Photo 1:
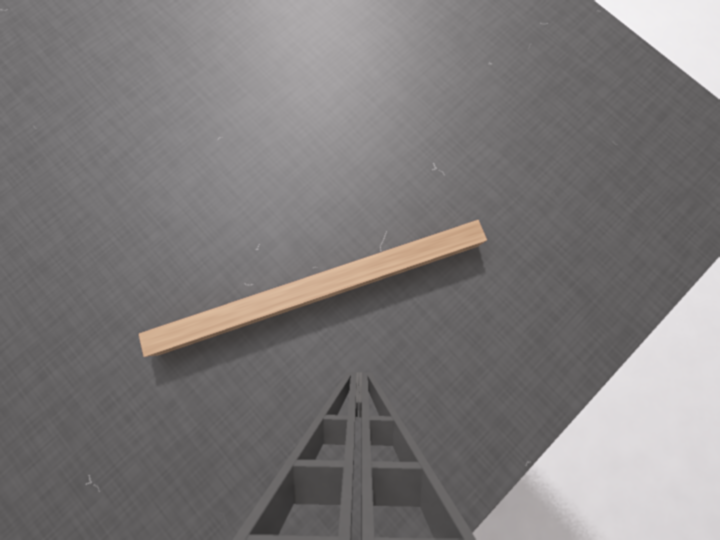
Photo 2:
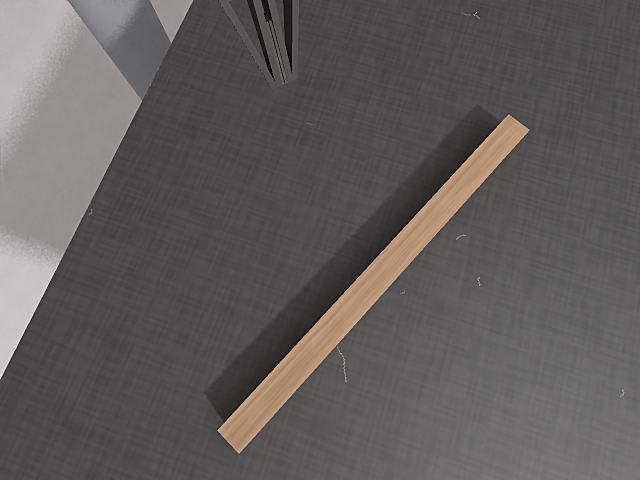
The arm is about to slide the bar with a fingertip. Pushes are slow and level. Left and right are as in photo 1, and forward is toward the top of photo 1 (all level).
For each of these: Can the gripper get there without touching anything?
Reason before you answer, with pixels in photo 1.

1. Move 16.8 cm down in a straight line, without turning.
Path of the gripper's tip: (359, 379) to (359, 352)
Height above the table: 16.2 cm to -0.5 cm
After 16.2 cm, a finger hits the table at (359, 356).
Answer: No.
